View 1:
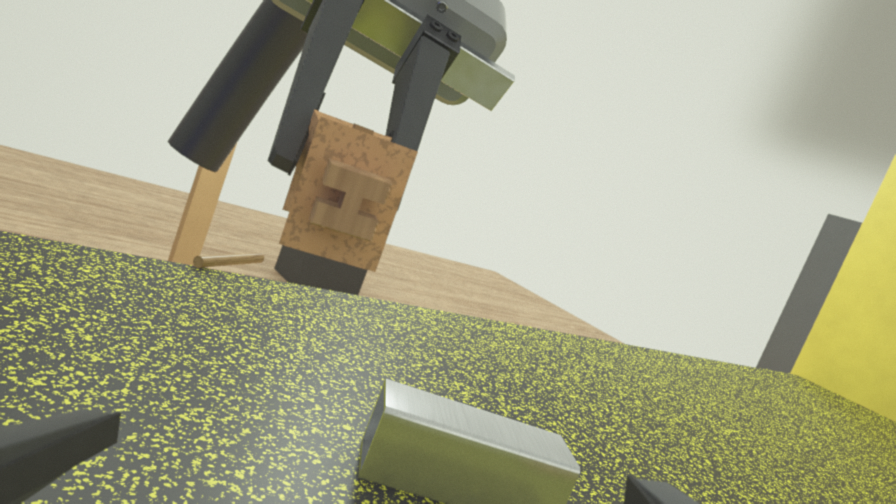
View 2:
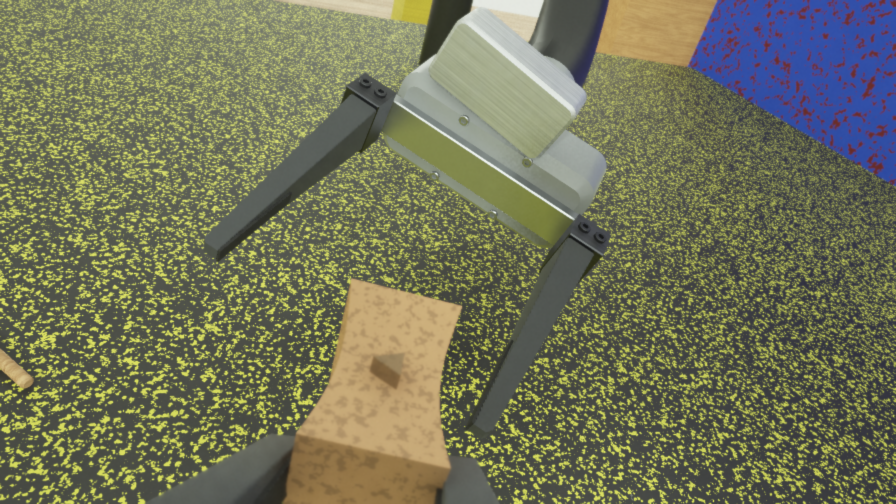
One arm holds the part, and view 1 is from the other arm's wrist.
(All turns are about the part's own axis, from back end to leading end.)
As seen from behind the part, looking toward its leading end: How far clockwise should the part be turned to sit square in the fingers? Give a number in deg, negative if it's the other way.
-8.5
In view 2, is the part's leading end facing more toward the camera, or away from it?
away
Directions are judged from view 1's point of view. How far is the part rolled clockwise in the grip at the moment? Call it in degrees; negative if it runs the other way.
-8.5
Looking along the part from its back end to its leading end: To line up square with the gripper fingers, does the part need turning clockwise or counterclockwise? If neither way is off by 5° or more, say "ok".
counterclockwise
